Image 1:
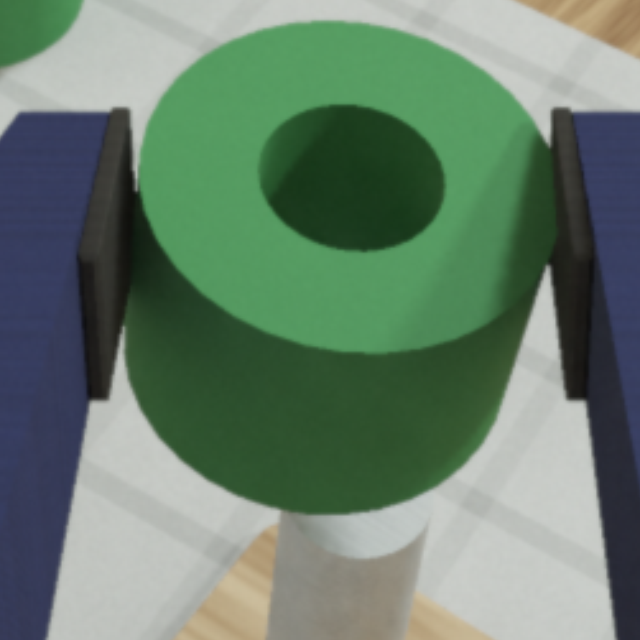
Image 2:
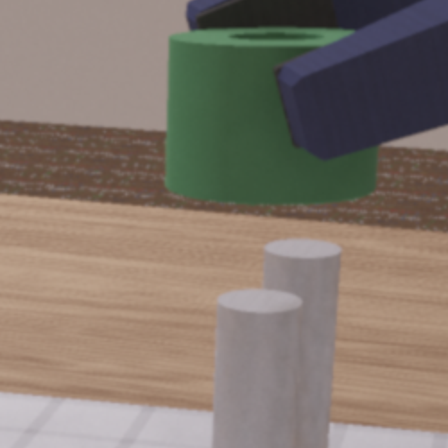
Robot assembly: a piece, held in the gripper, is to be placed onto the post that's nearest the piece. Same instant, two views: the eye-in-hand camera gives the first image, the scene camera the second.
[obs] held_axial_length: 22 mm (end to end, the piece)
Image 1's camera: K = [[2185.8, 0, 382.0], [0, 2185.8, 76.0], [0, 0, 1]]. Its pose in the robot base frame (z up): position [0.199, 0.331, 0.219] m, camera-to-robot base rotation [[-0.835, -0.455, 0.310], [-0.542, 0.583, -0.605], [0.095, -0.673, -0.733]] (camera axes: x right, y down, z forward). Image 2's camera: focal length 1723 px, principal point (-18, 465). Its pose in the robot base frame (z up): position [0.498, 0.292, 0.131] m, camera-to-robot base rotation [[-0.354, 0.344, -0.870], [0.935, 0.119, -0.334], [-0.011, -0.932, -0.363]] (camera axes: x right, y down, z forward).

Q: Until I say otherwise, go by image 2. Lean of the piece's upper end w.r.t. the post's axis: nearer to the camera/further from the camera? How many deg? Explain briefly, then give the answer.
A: If it were straight, the piece would be seen about 78° from end-on
It's seen about 81° from end-on
Its upper end leans 81 - 78 = 3° further from the camera, so its leading end points nearer to the camera
Final answer: 3° further
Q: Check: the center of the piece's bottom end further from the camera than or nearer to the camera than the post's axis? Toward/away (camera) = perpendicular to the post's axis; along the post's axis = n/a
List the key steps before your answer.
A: Image 2: leading end at (269, 187), post at (259, 300)
Image 1: leading end at (316, 347), post at (358, 490)
Let g be the gap along the axis, d the offset away from image 2's camera, and s the offset to the right in image 2
s ≈ 0.6 mm
In image 2 it looks 16.7 mm out along the axis: 0.96 g + 0.27 d = 16.7
In image 1 it looks -5.1 mm across the axis (right is positive): 0.97 d - 0.24 s = -5.1
Solving: g = 18.8 mm, d = -5.1 mm
Final answer: nearer
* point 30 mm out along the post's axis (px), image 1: (393, 278)
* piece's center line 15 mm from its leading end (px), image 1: (340, 232)
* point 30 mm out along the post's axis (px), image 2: (269, 104)
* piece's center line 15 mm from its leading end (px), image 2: (274, 84)
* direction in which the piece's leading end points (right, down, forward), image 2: [0.01, 0.95, 0.32]
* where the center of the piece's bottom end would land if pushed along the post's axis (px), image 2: (263, 310)
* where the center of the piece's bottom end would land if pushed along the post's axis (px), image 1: (300, 474)
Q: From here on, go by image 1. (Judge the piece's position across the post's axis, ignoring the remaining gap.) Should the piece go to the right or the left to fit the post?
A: It should go to the right.
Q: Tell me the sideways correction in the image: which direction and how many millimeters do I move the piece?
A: Right, 5.1 mm
